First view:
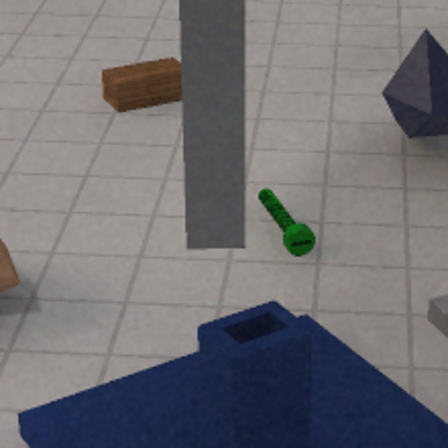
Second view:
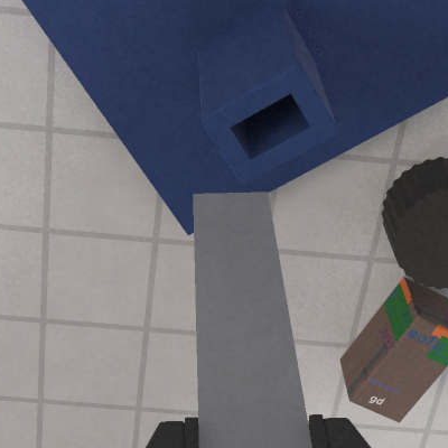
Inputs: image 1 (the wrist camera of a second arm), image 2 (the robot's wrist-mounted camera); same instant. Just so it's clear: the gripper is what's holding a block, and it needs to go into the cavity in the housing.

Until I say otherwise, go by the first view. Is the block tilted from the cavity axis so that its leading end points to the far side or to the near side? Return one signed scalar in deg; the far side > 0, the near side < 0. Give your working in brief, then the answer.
Leading end at (215,240)
50 mm back along its center line: (212,42)
If it were straight, that would be at (212,43)
The difference has a component of 0.5 px to the far side
At about 1.57 px/mm, that's 0.5 / 1.57 = 0.3 mm
Its rear end leans asin(0.3 / 50) = 0° that way
Answer: 0

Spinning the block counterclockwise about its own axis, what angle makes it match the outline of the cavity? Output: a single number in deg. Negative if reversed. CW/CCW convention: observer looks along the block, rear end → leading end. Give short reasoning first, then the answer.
Across its leading end, its midline runs from (186,241) to (245,240)
Matched to the cavity, that would run from (190,248) to (240,233)
So it's rolled about 30° clockwise
Answer: 30

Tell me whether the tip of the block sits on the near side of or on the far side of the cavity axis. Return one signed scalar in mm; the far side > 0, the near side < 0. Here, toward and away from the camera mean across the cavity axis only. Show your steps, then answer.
The first view: leading end at (215,240), cavity at (255,327)
The second view: leading end at (230,211), cavity at (270,127)
Let g be the gap along the axis, d the offset away from the first view's camera, and s the offset to the right in the first view
s ≈ -9.6 mm
In the first view it looks 21.0 mm out along the axis: 0.85 g + 0.53 d + 0.01 s = 21.0
In the second view it looks 14.1 mm out along the axis: 0.41 g - 0.89 d + 0.21 s = 14.1
Solving: g = 28.1 mm, d = -5.2 mm
Answer: -5.2

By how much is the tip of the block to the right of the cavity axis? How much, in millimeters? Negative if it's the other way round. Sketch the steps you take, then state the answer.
Leading end at (215,240), cavity at (255,327)
Gap along the axis ≈ 28.2 mm
Pushed straight in, it lands at (217,339)
Its miss has a component of 37.9 px left
Scale that way ≈ 3.94 px/mm
Offset = 37.9 / 3.94 = 9.6 mm
Answer: -9.6
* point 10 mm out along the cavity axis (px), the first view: (255,294)
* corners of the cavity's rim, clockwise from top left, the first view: (221,328), (269,311), (289,327), (239,344)
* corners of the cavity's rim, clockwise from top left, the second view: (229,127), (290,93), (310,127), (250,160)
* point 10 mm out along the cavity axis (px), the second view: (274,146)
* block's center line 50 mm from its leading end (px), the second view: (245,372)
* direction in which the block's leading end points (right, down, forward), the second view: [0.00, -0.51, 0.86]
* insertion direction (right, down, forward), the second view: [0.00, -0.51, 0.86]
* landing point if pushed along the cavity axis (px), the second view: (224,149)

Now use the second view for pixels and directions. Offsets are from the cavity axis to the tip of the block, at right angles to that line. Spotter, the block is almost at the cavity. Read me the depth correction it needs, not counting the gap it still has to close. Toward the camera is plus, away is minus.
+3.6 mm

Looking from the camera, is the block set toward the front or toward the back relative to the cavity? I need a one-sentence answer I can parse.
It is set toward the back.

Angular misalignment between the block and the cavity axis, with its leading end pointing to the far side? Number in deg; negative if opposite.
0
